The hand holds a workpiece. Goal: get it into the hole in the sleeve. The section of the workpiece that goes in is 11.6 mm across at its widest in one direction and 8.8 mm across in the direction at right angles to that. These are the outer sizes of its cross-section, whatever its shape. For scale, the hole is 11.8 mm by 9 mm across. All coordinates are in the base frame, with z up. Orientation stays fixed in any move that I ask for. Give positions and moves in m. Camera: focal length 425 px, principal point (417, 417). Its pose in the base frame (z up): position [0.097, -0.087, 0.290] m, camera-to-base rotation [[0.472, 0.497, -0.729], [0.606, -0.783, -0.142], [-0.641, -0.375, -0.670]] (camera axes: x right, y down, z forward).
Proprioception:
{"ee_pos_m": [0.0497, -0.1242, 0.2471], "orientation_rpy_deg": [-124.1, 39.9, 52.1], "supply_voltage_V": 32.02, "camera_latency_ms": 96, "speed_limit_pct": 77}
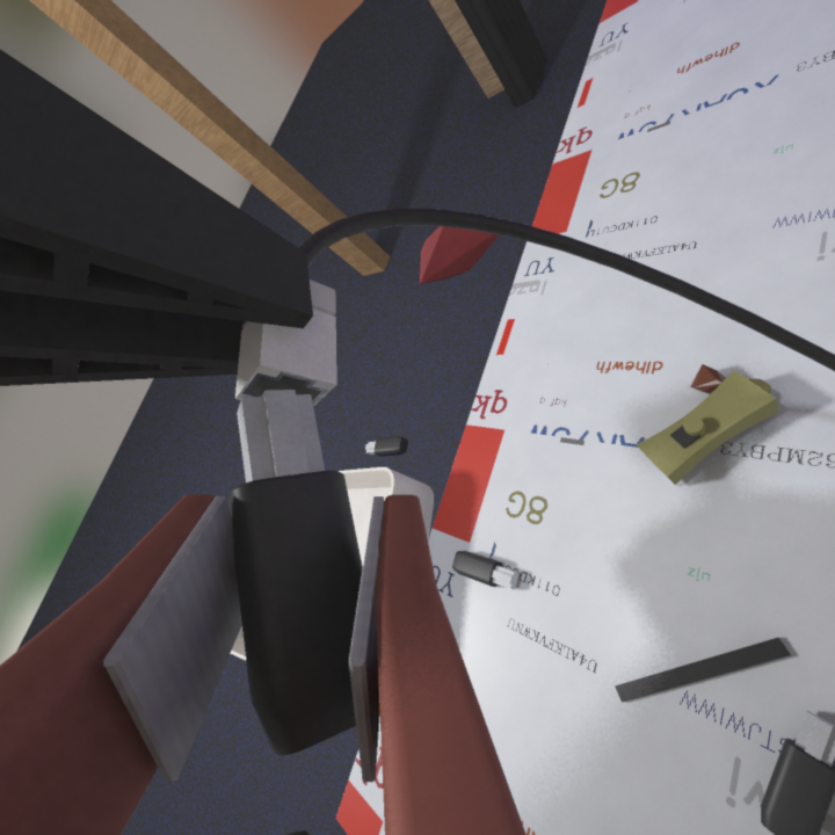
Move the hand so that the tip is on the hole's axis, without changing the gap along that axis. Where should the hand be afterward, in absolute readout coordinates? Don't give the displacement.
[0.0483, -0.1255, 0.2436]
